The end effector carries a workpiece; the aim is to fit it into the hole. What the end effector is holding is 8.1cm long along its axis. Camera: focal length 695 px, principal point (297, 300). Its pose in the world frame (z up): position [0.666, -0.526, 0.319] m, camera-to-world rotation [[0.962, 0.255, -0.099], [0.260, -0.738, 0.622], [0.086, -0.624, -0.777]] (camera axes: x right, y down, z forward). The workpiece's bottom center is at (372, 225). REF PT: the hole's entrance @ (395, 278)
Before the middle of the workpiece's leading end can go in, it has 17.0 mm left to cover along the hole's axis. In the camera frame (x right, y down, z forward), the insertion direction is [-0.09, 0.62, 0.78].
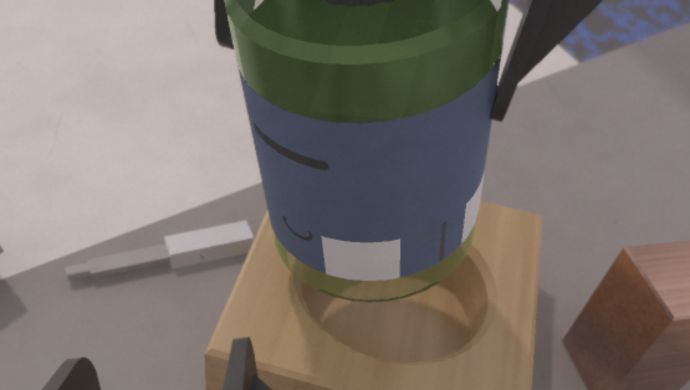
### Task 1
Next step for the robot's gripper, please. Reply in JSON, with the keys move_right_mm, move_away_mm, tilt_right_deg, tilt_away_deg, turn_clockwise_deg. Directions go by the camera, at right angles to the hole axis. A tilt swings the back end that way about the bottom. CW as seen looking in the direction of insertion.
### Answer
{"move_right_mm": 9.5, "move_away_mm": -0.4, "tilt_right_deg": 10, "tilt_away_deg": 6, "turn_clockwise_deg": 0}
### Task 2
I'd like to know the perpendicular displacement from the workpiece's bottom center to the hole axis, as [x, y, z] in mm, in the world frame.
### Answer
[9.5, -0.5, 0.0]
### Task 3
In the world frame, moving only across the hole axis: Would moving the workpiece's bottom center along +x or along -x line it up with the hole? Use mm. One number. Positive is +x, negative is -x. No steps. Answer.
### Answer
9.5
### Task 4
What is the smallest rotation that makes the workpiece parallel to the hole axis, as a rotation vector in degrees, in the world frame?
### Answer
[-6, 10, 0]
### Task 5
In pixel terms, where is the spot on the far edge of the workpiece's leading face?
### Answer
(389, 162)
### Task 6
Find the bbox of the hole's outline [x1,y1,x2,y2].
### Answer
[301, 212, 490, 358]
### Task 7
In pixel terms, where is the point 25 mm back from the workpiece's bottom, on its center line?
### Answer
(370, 152)
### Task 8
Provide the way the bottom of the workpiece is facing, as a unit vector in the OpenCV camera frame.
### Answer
[0.11, 0.58, 0.81]
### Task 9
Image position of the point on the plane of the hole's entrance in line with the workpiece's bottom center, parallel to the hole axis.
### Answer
(362, 269)
